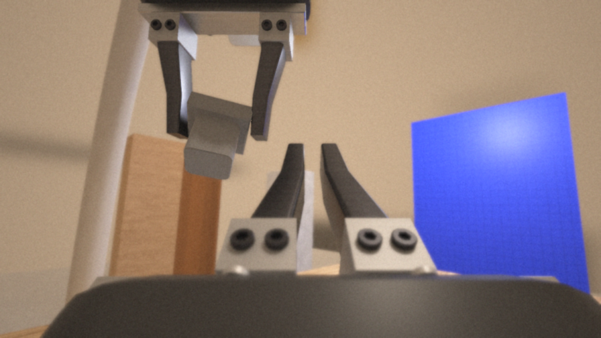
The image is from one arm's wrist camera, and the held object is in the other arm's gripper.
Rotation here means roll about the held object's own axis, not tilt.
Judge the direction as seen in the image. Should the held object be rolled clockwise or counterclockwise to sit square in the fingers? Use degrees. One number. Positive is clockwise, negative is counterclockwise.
-19
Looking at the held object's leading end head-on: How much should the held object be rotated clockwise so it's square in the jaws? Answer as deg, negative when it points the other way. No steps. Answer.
-19
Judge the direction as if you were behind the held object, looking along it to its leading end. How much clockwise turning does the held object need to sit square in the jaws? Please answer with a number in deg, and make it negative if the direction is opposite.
19
